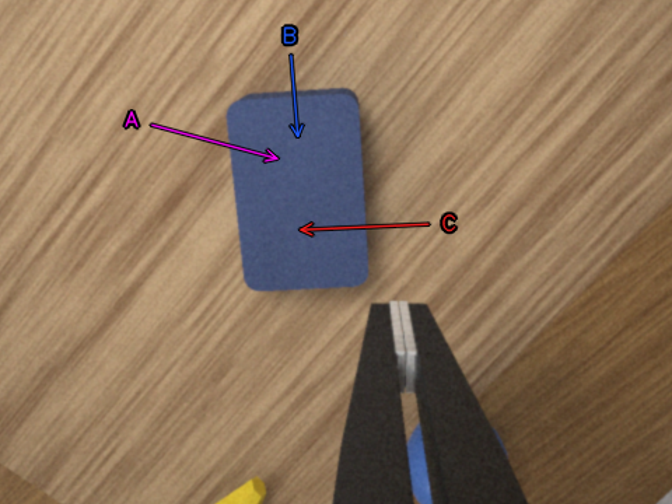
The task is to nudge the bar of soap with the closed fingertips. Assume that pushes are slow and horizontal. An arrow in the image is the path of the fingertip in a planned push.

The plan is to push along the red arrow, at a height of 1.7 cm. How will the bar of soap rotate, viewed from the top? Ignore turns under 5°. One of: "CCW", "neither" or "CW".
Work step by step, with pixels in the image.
The push goes from [428, 224] to [300, 229].
In the image, it goes mostly left.
The center of mass is at [302, 188].
The push's line passes below the center of mass.
Pushing left, below the center of mass, turns it clockwise.
Answer: CW
